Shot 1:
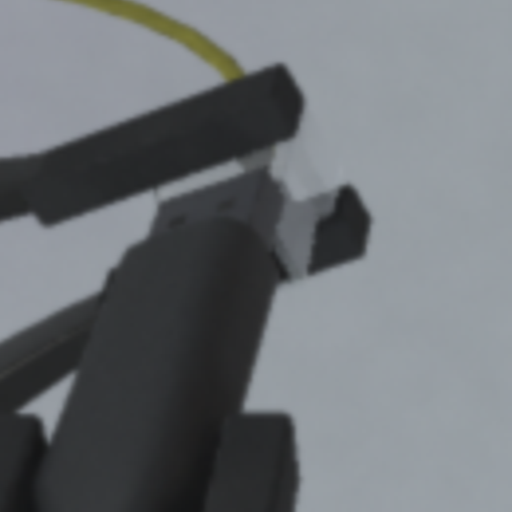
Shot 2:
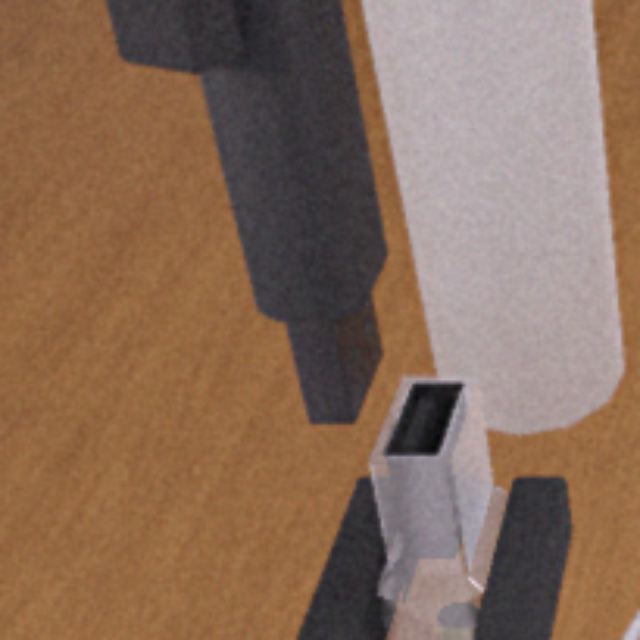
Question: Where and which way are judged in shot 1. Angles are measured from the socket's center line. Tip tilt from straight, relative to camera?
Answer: 2° toward the camera.
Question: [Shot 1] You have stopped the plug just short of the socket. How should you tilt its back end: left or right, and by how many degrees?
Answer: Right, 2°
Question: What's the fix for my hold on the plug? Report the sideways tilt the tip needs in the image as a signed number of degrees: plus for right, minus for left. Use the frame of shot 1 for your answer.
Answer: -2°
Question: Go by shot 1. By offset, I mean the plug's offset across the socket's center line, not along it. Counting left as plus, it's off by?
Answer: 2 mm
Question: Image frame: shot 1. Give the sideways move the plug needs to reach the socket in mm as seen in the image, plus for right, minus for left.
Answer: +2 mm
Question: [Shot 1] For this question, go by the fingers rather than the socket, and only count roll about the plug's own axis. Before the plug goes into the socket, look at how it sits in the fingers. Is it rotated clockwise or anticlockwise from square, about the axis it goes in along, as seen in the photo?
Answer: It's rotated anticlockwise from square.
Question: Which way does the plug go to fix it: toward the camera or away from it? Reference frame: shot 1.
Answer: Away from the camera, 9 mm.
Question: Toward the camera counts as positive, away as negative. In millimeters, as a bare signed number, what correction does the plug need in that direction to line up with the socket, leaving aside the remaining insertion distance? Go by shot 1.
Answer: -9
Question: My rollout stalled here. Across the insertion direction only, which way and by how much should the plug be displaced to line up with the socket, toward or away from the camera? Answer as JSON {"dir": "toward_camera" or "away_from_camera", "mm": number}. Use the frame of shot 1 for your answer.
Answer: {"dir": "away_from_camera", "mm": 9}
